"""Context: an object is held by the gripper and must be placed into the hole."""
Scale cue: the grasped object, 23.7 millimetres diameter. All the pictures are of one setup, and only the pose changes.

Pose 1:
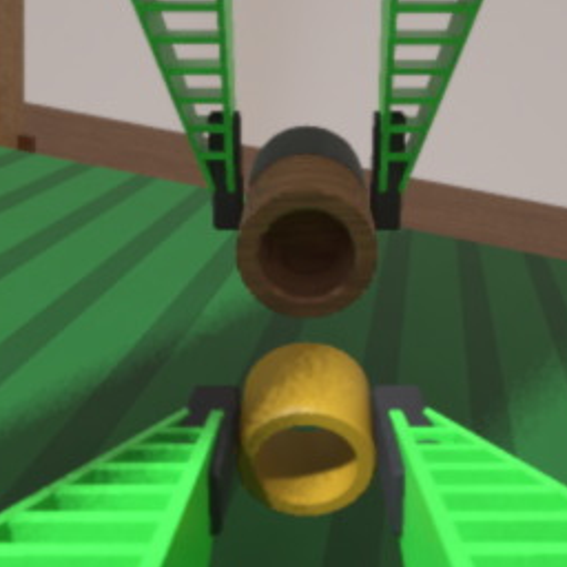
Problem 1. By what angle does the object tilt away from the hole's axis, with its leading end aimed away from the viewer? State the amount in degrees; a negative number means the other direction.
0
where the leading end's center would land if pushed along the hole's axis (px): [306, 257]

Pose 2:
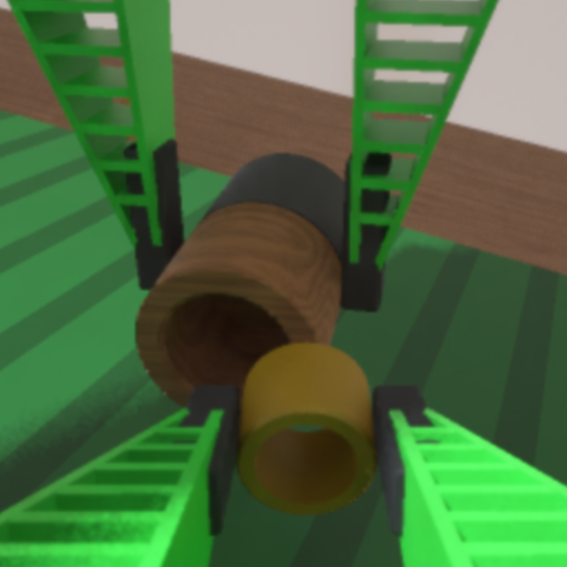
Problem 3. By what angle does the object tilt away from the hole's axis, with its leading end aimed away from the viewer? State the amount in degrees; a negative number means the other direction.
7
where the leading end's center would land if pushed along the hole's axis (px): [309, 384]

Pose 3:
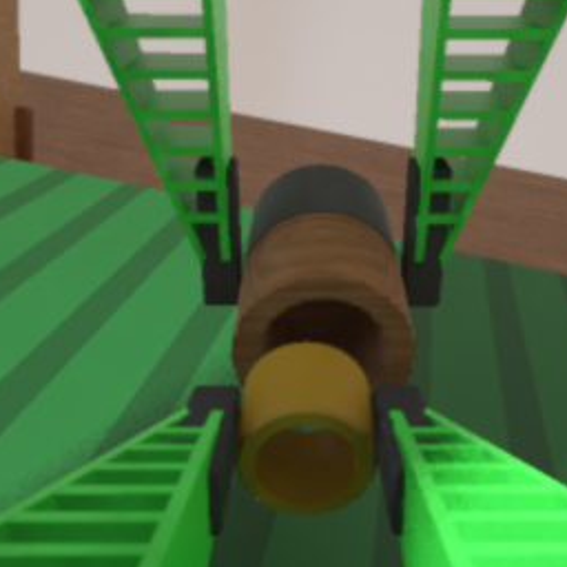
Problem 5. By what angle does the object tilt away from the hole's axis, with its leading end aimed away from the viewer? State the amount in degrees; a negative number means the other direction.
2
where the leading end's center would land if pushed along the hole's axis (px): [306, 359]

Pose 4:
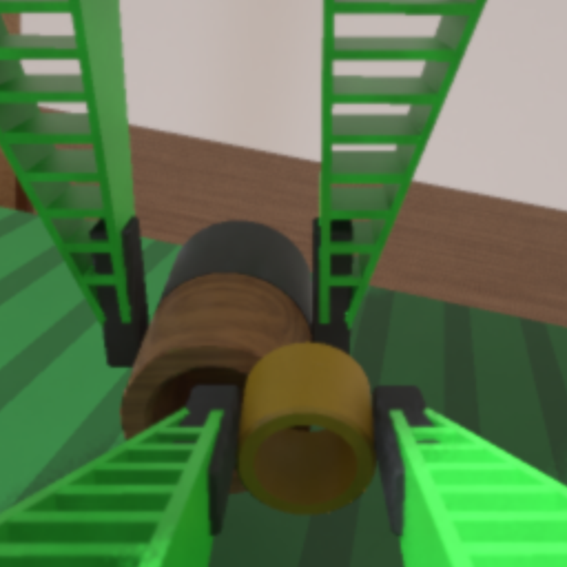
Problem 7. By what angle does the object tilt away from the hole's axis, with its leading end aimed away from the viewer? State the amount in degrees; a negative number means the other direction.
0
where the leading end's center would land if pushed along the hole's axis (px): [307, 392]

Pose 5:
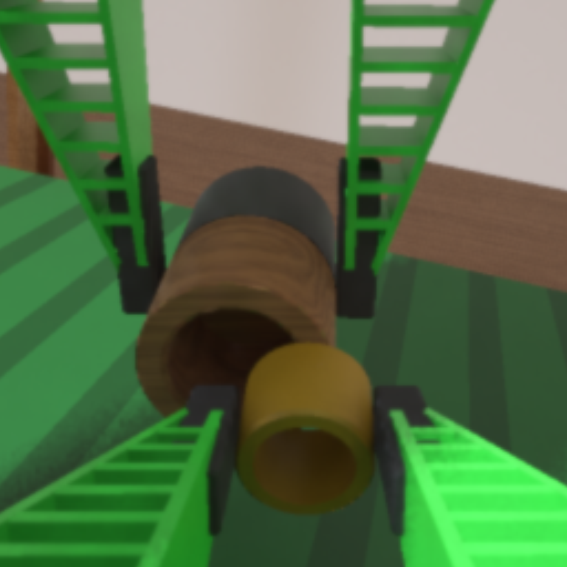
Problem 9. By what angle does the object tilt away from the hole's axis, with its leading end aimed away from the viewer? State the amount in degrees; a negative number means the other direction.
0
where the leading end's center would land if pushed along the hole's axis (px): [308, 394]
